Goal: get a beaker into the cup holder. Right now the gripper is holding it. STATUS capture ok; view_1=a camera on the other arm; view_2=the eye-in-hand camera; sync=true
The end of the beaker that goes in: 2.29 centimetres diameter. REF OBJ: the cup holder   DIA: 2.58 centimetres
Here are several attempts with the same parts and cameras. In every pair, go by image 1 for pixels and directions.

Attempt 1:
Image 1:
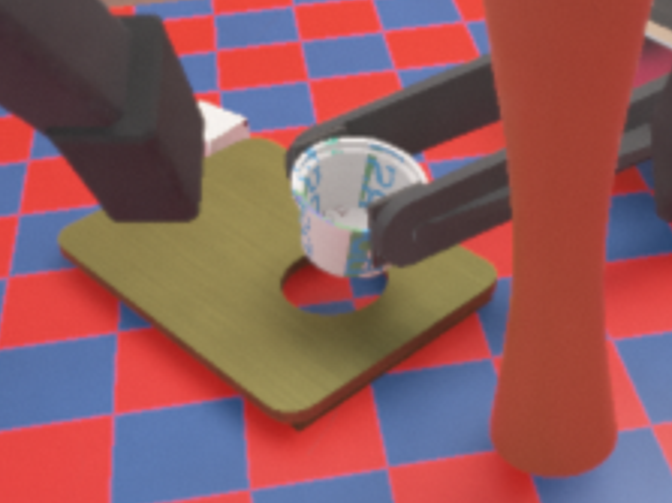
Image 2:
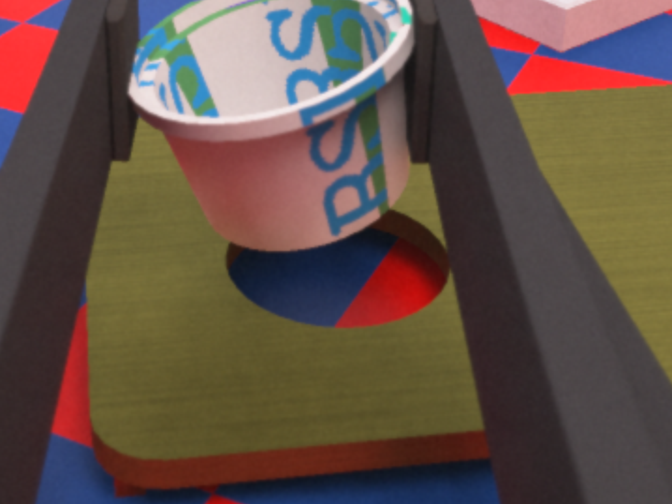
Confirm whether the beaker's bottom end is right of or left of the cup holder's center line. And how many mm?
right, 4.8 mm
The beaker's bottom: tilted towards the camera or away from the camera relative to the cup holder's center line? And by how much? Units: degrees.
away, 10°
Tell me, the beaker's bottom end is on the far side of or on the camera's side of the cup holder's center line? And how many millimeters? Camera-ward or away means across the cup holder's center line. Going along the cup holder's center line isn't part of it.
camera's side, 1.8 mm
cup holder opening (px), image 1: (334, 279)

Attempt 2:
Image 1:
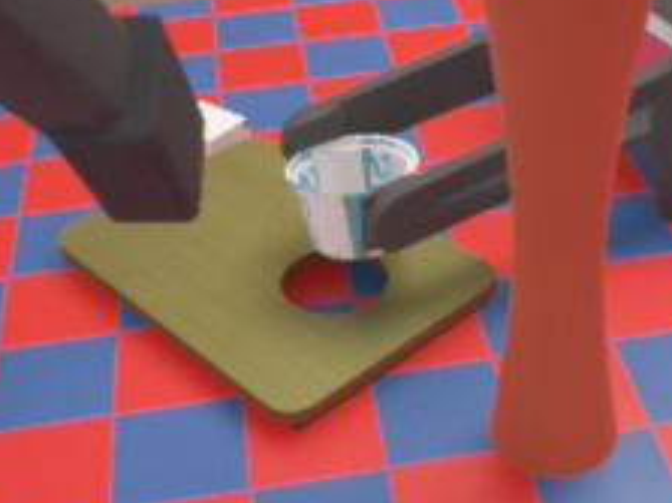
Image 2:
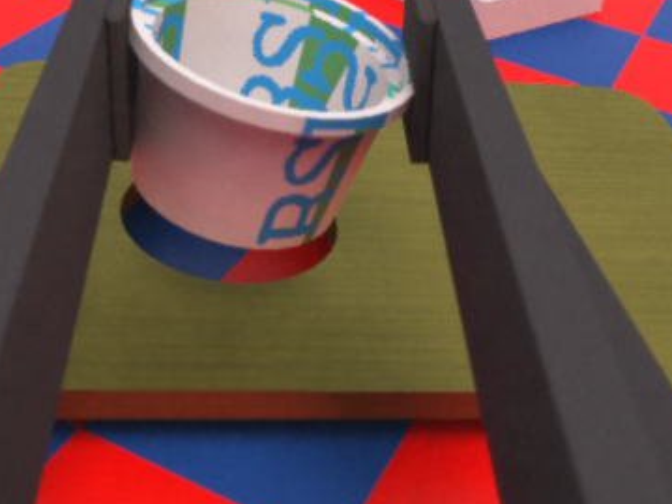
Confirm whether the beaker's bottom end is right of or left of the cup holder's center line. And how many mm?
right, 7.4 mm
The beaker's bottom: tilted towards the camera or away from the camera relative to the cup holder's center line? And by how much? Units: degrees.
towards, 7°
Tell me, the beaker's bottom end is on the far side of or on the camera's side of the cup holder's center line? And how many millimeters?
far side, 3.8 mm
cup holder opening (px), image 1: (334, 279)

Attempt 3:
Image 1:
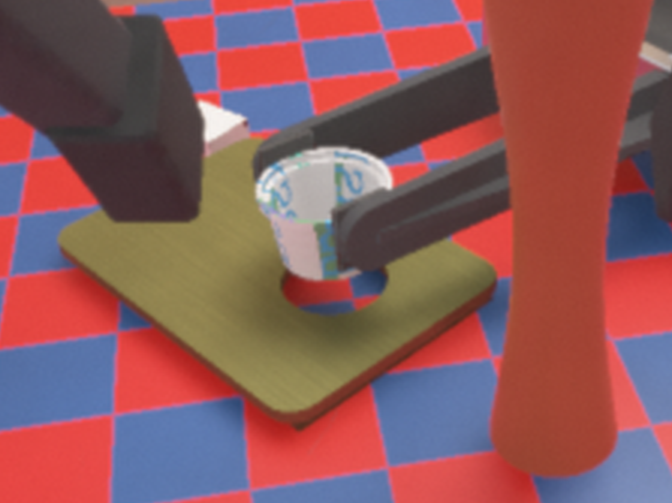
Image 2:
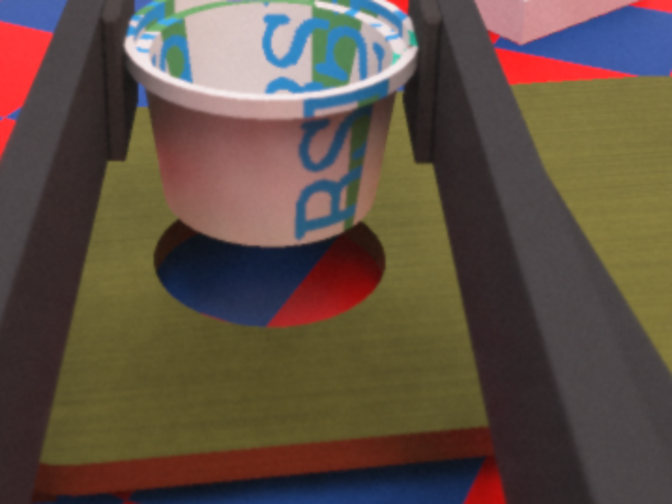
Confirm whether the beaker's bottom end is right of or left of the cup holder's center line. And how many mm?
0.0 mm
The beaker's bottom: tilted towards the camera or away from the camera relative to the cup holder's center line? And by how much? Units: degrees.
0°
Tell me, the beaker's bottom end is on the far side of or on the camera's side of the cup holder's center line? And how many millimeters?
0.0 mm
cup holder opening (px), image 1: (334, 279)
